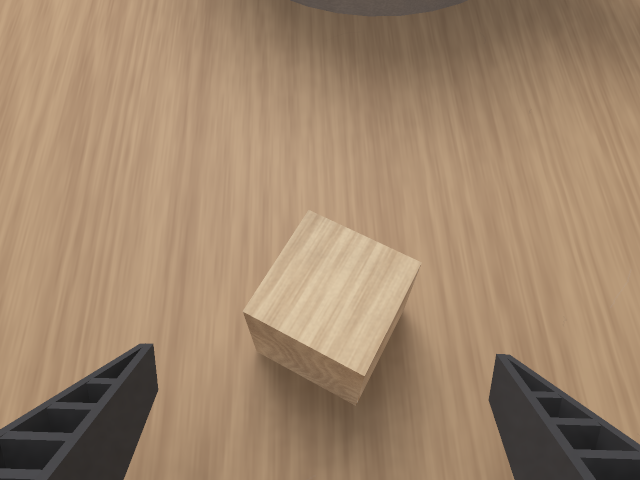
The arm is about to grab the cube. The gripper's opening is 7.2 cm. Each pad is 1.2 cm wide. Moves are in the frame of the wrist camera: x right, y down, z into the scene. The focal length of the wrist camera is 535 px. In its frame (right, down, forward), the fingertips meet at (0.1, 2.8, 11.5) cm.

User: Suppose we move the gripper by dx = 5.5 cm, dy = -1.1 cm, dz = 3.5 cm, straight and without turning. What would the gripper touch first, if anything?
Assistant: The cube

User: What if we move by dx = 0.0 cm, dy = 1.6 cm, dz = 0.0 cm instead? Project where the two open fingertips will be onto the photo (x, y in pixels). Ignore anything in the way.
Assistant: (155, 441) and (492, 452)

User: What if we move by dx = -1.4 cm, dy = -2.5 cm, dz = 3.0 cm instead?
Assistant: (138, 248) and (404, 256)
